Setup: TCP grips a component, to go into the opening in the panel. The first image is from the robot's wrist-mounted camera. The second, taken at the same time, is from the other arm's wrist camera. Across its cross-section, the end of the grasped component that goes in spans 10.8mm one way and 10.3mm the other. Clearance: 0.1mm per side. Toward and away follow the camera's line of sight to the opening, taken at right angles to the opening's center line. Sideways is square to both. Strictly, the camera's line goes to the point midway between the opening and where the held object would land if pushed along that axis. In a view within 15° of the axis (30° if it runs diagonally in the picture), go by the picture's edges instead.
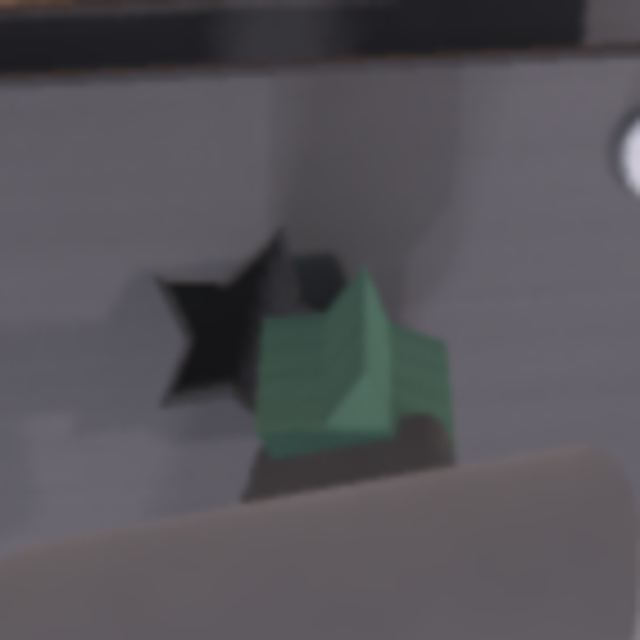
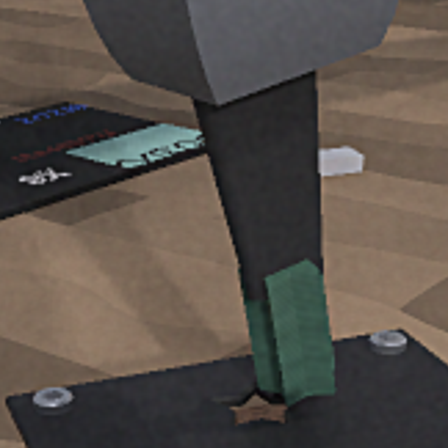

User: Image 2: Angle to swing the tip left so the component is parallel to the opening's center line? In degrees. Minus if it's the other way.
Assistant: 9.4
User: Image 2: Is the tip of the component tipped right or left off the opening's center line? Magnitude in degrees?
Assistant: 9.4° right
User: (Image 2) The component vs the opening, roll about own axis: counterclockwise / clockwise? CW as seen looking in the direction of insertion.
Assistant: counterclockwise
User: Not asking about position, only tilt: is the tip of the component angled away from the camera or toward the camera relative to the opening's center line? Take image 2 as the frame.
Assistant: away
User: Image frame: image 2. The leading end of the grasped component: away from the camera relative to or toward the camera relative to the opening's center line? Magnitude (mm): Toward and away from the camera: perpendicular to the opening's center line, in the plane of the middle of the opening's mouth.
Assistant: 2 mm away
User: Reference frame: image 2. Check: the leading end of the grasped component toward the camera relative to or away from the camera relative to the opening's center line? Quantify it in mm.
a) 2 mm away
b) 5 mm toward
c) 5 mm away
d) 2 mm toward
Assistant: a
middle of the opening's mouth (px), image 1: [249, 336]
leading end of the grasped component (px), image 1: [351, 356]
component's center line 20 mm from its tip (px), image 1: [351, 491]
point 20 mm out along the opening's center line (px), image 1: [303, 470]
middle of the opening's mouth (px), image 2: [258, 404]
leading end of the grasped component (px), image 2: [301, 385]
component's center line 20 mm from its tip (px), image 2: [280, 248]
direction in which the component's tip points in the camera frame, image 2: [0.19, 0.82, 0.54]
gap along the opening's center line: 2 mm
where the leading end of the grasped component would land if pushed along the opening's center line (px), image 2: [300, 399]
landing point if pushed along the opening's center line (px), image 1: [345, 343]
